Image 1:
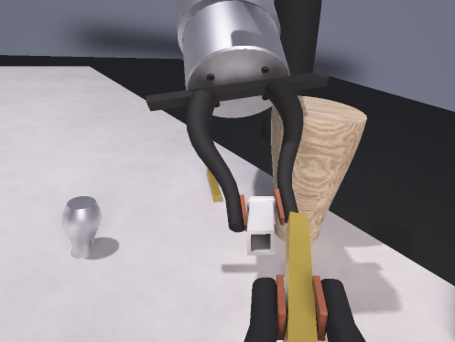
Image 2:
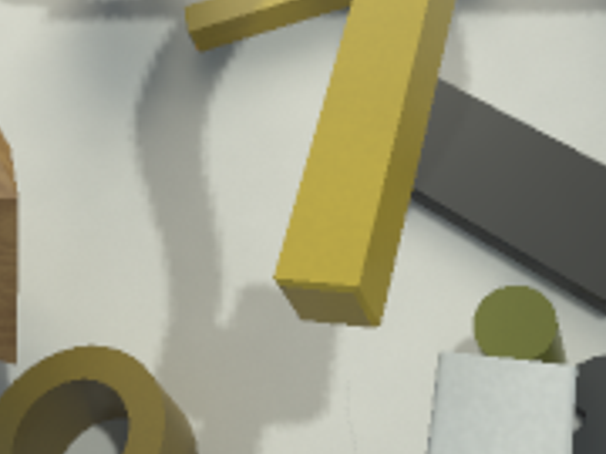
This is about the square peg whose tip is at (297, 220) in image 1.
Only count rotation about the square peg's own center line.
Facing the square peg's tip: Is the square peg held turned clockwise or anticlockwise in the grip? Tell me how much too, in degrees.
7.7° anticlockwise
